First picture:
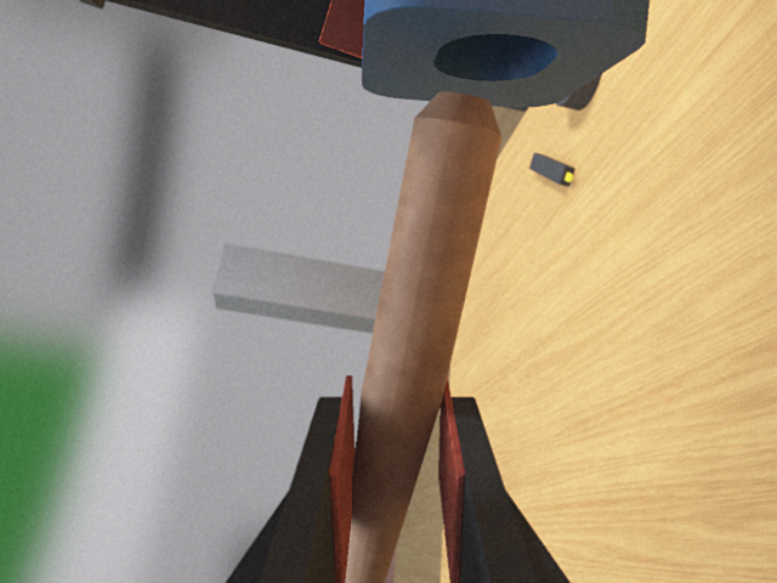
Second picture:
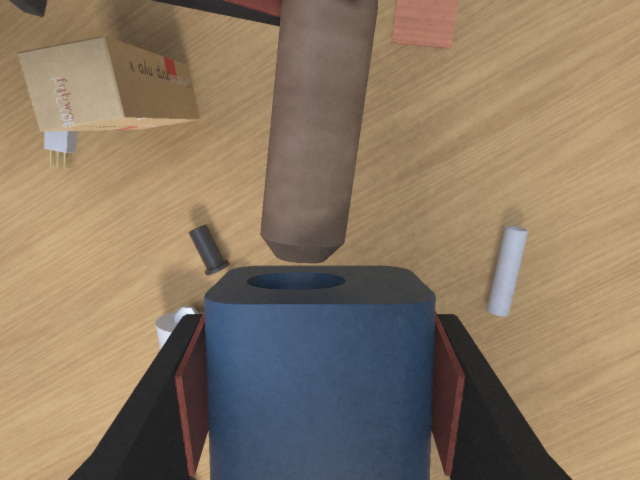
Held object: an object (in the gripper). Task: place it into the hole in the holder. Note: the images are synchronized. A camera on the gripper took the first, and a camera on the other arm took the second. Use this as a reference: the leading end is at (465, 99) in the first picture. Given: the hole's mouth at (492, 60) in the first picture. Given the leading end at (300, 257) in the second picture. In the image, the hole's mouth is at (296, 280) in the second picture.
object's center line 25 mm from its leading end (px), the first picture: (428, 272)
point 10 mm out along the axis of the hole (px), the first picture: (486, 134)
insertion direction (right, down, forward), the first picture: [0.06, -0.99, -0.10]
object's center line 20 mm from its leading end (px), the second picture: (312, 152)
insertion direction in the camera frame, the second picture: [0.00, 0.99, 0.13]
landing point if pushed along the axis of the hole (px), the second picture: (300, 283)
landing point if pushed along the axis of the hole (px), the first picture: (467, 60)
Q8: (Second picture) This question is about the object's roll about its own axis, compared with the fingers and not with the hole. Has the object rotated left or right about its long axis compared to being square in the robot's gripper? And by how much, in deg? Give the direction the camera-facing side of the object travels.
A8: 12° right
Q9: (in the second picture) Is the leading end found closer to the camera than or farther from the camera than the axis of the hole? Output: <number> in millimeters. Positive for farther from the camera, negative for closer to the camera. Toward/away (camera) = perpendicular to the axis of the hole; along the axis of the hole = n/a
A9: -3
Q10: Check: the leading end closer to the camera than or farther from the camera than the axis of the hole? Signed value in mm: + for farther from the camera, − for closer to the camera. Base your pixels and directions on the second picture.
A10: -3
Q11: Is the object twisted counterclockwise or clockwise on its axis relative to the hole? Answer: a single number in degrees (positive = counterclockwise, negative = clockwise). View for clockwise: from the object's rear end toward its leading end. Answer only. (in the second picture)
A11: 15
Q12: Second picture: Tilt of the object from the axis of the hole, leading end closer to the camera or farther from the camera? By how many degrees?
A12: 7° farther
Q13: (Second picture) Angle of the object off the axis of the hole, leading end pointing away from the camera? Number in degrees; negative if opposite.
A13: 7
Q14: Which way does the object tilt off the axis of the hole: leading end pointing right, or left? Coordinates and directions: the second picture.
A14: left
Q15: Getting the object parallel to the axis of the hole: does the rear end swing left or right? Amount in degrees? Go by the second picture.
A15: 7° left
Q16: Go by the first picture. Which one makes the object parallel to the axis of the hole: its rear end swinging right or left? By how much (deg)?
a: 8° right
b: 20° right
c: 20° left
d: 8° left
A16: a
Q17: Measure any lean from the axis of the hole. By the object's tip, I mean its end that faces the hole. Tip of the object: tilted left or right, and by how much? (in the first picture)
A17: Right by 8°
